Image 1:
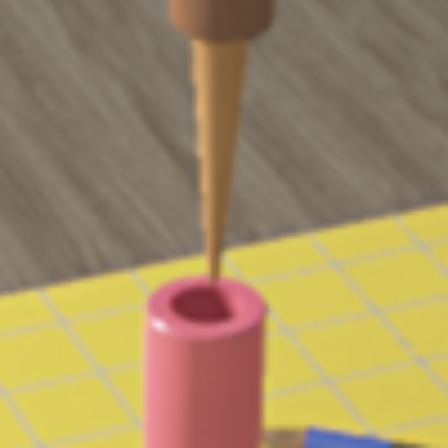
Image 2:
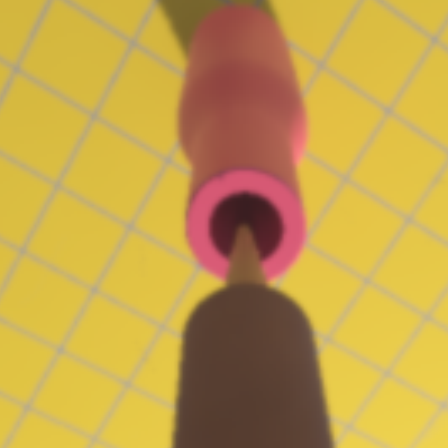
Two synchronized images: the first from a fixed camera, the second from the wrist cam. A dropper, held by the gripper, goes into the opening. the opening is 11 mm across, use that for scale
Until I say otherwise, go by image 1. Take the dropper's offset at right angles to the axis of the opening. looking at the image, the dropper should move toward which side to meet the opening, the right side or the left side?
the left side
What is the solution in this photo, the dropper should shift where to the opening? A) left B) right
A
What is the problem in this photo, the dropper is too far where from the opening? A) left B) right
B
